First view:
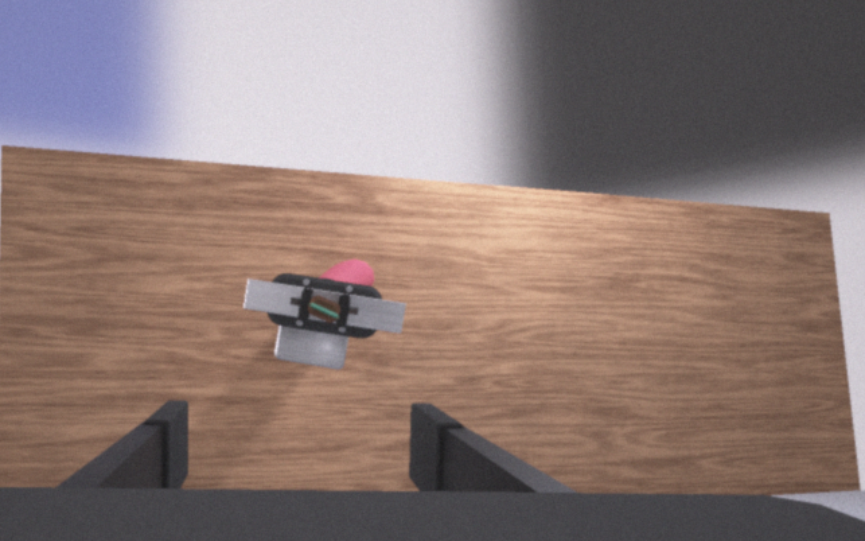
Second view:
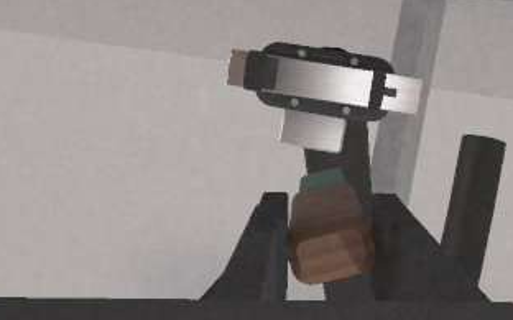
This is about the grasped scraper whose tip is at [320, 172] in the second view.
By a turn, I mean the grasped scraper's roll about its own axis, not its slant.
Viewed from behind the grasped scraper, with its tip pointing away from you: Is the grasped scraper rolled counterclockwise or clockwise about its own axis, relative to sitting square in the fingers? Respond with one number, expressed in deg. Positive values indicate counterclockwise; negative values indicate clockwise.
15

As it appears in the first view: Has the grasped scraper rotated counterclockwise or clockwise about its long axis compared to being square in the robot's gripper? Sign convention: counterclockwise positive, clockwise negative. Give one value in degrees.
-15

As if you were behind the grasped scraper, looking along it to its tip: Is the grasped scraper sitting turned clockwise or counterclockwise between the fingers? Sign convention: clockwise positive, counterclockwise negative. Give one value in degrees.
-15

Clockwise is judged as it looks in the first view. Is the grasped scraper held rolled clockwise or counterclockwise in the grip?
Clockwise
